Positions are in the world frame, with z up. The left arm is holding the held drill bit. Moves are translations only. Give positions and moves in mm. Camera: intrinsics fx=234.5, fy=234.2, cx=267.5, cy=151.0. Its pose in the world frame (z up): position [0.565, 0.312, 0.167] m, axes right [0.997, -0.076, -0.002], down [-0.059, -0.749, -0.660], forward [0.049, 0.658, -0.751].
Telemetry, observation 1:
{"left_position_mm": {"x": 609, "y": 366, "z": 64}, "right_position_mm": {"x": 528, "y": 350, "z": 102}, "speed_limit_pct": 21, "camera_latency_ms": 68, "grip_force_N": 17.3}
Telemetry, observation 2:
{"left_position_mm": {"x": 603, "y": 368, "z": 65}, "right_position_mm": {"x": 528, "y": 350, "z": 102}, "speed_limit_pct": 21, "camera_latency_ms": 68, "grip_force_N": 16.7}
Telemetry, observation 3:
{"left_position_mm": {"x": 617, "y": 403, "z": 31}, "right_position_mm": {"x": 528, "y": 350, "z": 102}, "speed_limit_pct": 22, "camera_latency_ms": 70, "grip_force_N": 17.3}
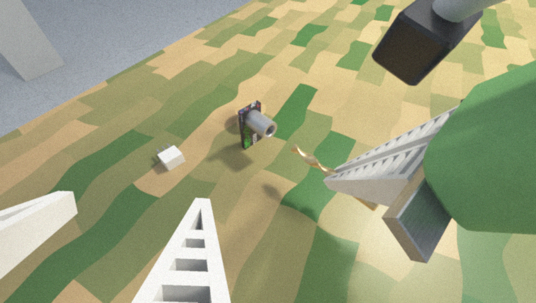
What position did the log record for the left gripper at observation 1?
{"x": 609, "y": 366, "z": 64}
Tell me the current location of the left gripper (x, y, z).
{"x": 617, "y": 403, "z": 31}
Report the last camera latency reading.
70 ms
